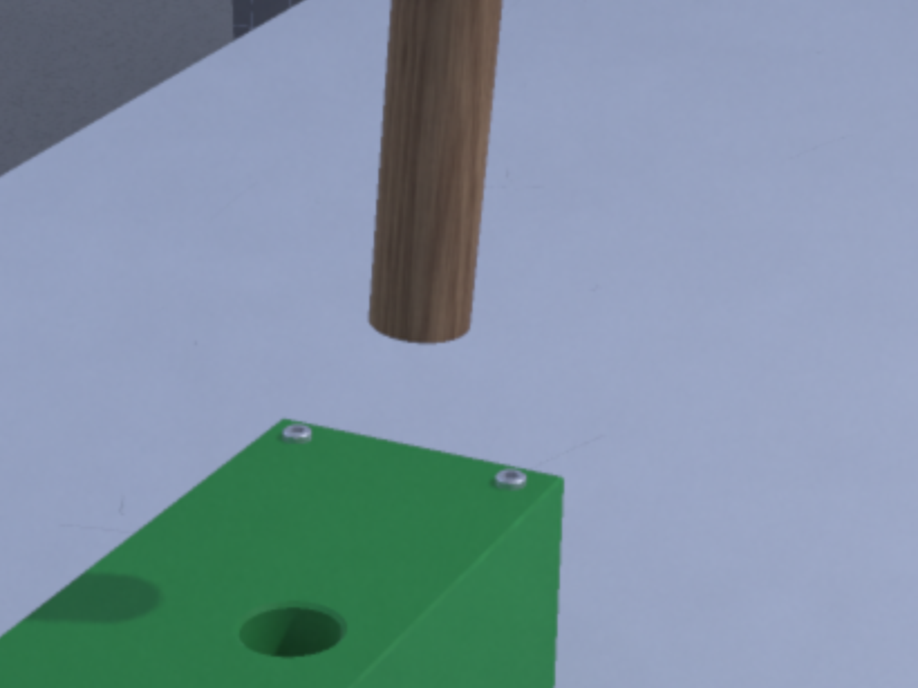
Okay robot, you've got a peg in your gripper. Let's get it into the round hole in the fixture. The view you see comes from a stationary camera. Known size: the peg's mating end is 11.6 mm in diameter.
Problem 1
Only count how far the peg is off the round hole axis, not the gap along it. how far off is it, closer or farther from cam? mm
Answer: farther, 3 mm
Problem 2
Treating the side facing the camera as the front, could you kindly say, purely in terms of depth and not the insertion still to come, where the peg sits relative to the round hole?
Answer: Behind it
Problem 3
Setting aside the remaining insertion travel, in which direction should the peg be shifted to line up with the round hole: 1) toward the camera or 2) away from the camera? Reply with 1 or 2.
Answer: 1
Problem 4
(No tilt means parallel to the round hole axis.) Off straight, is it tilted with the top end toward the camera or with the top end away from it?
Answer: Top toward
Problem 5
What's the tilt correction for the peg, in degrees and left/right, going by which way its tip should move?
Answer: 4° right
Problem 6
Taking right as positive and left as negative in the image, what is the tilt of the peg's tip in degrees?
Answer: -4°
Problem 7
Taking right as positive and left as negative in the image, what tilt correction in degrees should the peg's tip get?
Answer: 4°
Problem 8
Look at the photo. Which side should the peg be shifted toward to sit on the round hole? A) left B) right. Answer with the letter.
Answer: A
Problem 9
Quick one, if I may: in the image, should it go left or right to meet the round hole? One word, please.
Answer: left
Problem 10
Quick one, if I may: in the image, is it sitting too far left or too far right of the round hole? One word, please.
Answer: right
